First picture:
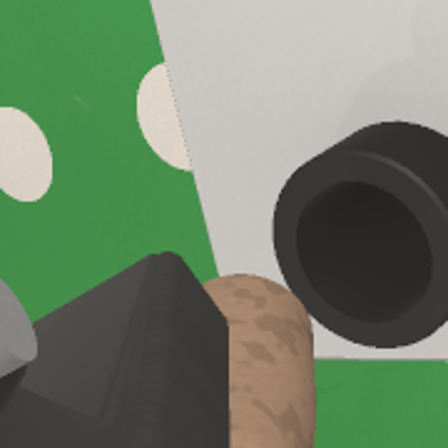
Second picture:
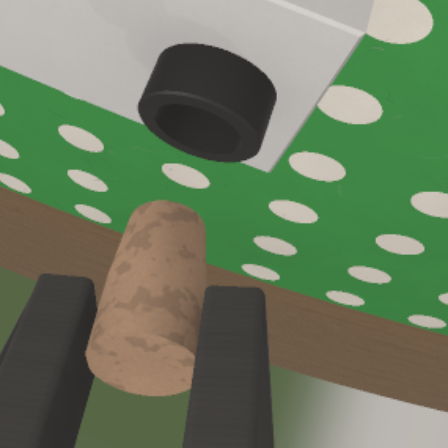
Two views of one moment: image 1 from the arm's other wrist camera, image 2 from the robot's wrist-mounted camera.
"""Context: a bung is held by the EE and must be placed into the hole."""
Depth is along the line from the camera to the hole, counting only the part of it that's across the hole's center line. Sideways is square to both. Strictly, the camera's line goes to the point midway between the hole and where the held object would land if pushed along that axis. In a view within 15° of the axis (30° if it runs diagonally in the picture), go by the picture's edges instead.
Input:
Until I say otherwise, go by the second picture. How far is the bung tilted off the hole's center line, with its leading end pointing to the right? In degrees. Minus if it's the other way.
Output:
-8
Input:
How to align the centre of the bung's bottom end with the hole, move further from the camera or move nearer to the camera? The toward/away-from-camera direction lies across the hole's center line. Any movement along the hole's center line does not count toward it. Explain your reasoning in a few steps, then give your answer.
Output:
The second picture: leading end at (167, 227), hole at (197, 130)
The first picture: leading end at (244, 333), hole at (362, 253)
Let g be the gap along the axis, d the offset away from the second picture's camera, and s the offset to the right in the second picture
s ≈ 1.1 mm
In the second picture it looks 17.3 mm out along the axis: 0.9 g + 0.44 d = 17.3
In the first picture it looks -0.6 mm across the axis (down is positive): -0.49 d + 0.87 s = -0.6
Solving: g = 17.7 mm, d = 3.2 mm
Answer: Nearer
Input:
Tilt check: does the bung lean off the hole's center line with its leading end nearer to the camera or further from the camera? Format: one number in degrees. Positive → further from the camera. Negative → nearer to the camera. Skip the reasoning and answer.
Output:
+25
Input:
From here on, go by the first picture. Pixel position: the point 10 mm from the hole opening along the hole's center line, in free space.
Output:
(312, 291)
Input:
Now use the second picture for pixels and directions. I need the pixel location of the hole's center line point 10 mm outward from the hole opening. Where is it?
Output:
(178, 179)
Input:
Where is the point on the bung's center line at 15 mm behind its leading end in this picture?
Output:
(155, 296)
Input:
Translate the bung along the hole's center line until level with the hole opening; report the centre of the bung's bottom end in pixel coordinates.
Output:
(200, 139)
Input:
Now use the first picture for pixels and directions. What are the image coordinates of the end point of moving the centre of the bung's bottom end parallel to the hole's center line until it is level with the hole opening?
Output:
(338, 264)
